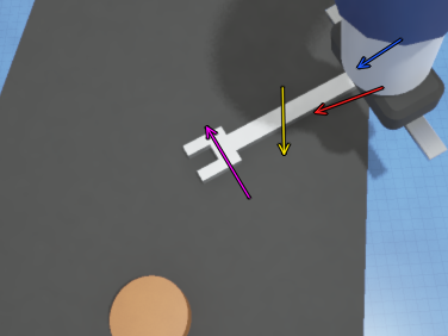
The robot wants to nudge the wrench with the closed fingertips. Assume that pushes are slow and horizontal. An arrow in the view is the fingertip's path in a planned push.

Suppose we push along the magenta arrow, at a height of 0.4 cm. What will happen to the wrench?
It slides, and turns clockwise by about 25° (seen from above).
